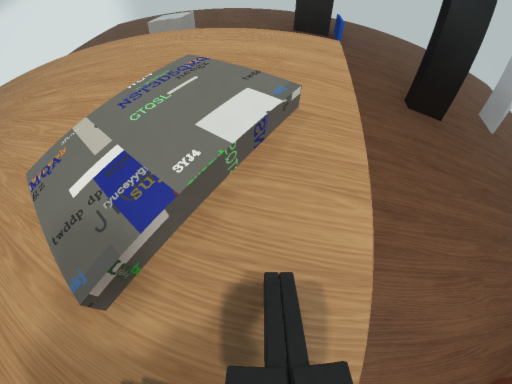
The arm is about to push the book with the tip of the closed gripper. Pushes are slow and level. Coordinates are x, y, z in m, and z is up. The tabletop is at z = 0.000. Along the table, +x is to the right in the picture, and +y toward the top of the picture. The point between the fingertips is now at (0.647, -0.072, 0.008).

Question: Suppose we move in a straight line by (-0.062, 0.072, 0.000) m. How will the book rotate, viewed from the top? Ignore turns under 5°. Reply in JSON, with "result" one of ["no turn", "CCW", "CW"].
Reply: {"result": "no turn"}

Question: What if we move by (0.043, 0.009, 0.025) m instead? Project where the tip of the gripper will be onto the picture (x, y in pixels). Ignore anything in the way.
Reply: (383, 238)

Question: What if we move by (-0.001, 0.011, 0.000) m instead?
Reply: (275, 255)

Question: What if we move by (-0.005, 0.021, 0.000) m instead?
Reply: (265, 236)

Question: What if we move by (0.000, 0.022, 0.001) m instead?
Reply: (276, 235)
